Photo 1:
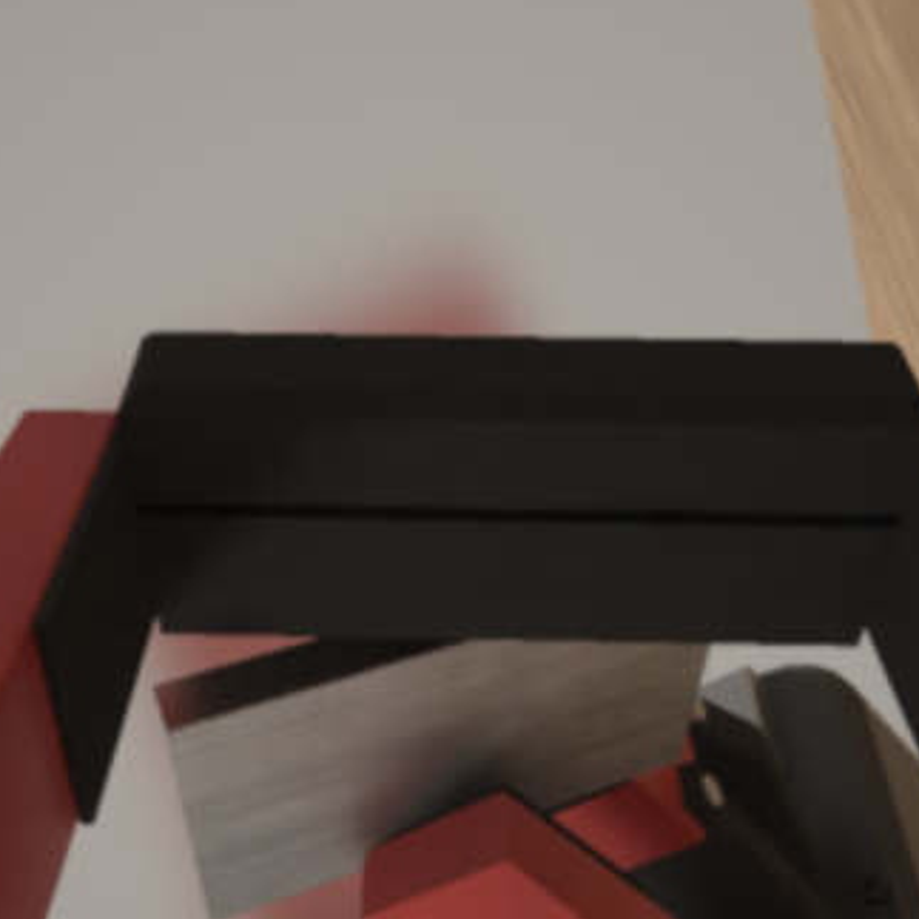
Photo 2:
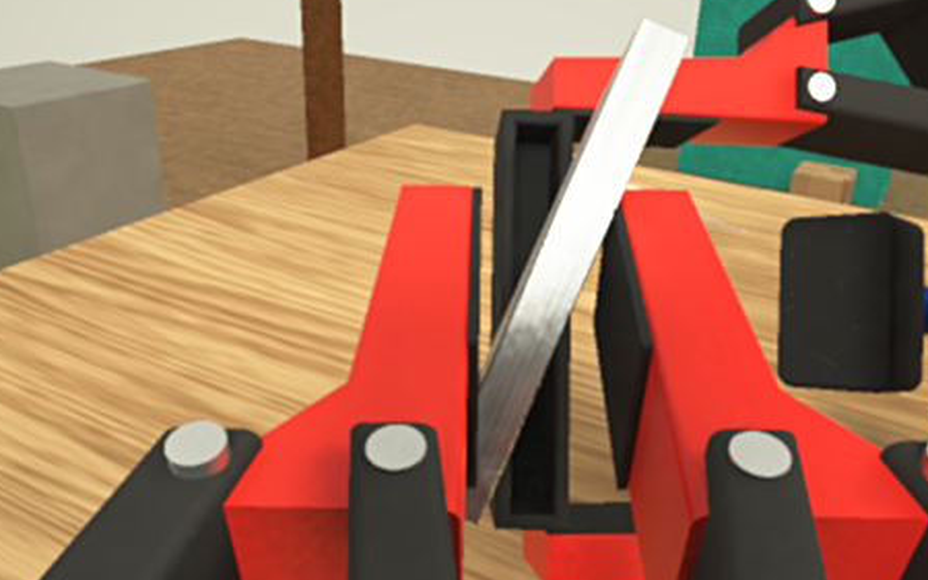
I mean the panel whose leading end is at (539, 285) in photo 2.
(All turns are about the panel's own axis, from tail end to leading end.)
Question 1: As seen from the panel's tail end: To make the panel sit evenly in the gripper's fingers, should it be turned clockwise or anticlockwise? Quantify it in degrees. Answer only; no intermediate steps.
anticlockwise, 23°
